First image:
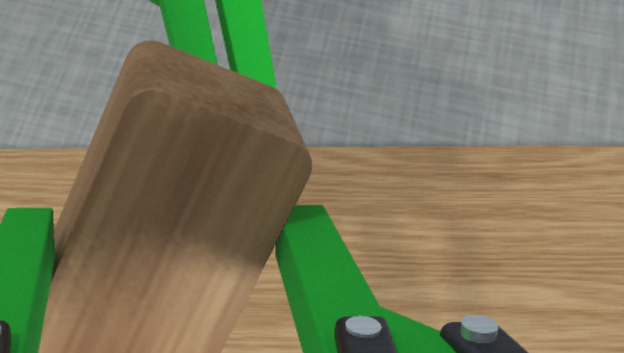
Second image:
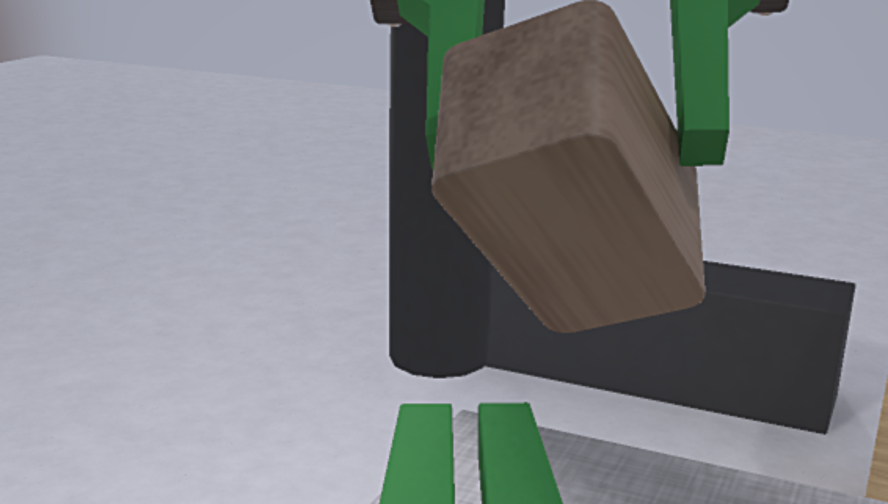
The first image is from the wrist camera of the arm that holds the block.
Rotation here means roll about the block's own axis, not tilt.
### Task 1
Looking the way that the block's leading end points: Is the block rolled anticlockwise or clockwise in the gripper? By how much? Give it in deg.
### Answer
23 deg clockwise
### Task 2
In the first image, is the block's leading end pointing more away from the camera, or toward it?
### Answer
away
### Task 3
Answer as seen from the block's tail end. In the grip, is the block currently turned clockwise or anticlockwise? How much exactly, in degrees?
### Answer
23 deg clockwise
